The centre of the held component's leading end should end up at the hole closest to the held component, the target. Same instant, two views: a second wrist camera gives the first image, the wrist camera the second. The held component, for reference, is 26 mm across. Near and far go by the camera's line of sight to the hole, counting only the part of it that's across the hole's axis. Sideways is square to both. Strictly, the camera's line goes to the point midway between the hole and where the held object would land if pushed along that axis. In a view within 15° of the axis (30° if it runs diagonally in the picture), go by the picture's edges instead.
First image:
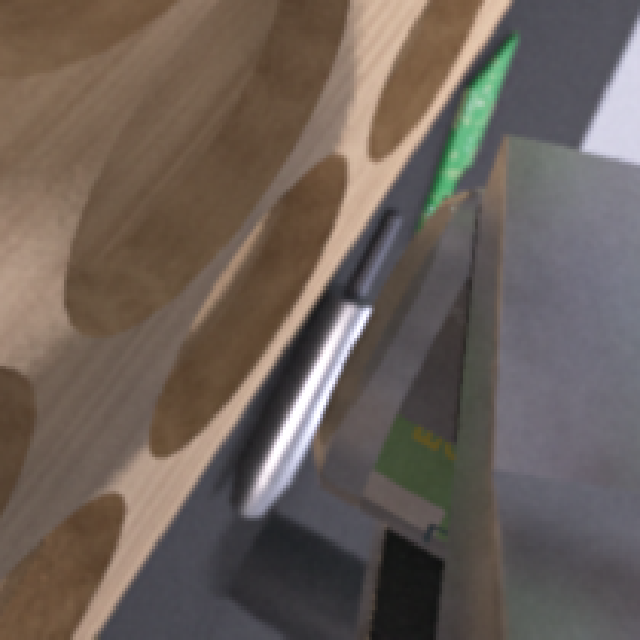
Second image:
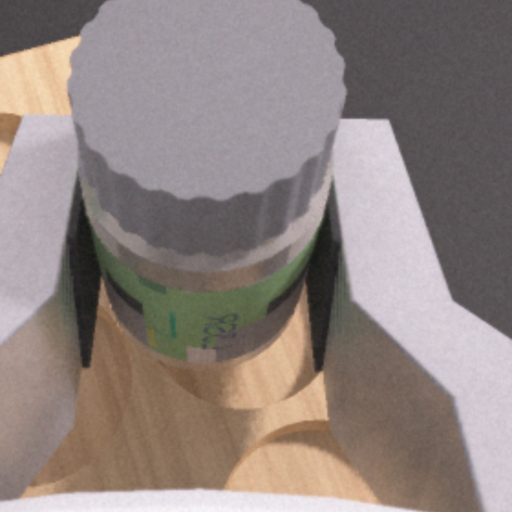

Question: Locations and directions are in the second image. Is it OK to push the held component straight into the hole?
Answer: No. Shift the held component 5.6 mm right. Then slide it straight in.
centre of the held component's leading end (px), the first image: [388, 317]
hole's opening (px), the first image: [261, 297]
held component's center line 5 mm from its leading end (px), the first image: [439, 345]
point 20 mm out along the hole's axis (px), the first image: [455, 404]
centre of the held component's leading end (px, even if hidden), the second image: [203, 278]
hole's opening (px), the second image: [241, 309]
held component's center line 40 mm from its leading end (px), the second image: [205, 126]
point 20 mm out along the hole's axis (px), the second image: [248, 256]
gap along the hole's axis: 11.7 mm
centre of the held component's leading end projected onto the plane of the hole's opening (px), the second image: [203, 307]
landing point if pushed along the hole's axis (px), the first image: [272, 254]
